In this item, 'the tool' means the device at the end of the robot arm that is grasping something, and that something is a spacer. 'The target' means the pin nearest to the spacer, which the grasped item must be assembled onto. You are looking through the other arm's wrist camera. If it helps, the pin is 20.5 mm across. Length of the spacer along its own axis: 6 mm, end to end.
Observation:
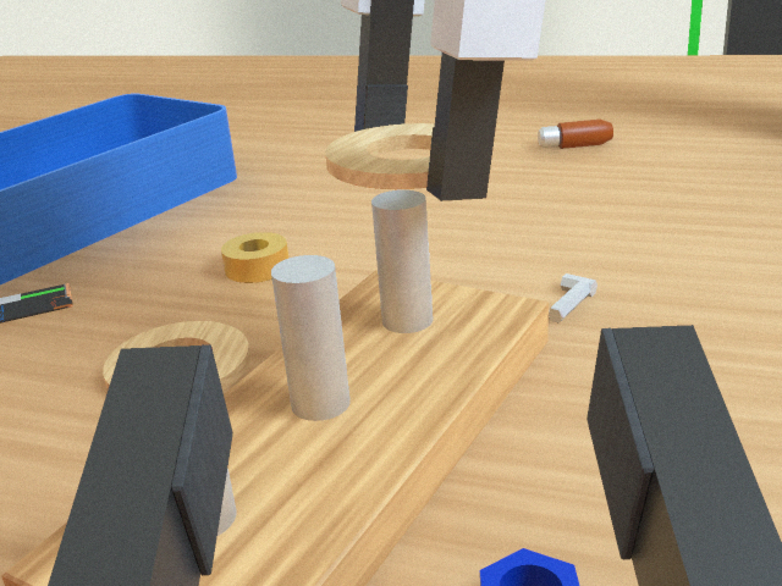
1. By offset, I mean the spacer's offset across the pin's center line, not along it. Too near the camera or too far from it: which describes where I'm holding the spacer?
Too far from it.
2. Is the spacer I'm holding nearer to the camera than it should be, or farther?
It's farther than it should be.
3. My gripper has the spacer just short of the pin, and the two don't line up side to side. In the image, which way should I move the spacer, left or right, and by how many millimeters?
Left, 4.6 mm
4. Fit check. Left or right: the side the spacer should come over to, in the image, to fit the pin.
Left
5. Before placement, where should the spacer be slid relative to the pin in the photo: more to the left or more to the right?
It should be slid more to the left.
